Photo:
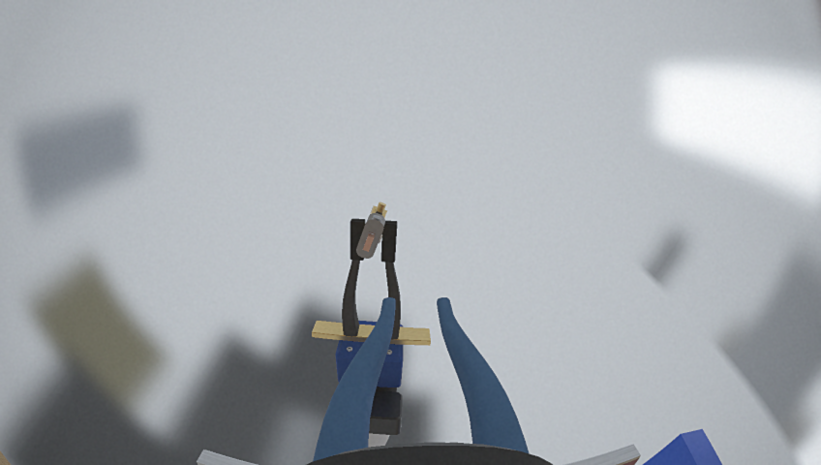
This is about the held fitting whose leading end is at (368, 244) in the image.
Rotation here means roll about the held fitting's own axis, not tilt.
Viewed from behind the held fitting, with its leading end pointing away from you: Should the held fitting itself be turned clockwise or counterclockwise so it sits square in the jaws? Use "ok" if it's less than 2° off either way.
clockwise
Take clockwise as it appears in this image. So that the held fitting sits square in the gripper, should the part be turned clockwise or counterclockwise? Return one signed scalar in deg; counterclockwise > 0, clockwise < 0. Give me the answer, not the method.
18
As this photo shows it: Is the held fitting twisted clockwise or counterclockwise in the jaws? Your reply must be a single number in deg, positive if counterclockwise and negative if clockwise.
-18
